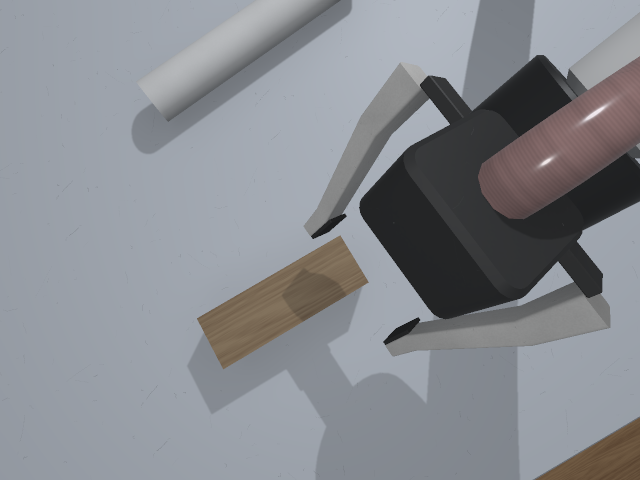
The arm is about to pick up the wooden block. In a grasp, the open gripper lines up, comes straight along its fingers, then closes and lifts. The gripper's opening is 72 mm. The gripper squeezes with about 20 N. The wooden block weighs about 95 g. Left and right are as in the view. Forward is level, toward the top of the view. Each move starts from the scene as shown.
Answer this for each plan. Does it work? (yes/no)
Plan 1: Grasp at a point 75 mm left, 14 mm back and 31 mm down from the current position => yes
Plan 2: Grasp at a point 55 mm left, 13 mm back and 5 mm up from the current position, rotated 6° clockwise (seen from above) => no
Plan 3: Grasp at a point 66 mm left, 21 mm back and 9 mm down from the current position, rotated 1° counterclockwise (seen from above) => no
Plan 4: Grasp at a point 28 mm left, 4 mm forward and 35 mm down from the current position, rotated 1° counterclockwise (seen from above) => yes
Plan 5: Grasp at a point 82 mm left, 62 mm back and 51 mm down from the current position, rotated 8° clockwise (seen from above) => no
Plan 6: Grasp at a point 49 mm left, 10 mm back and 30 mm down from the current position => yes
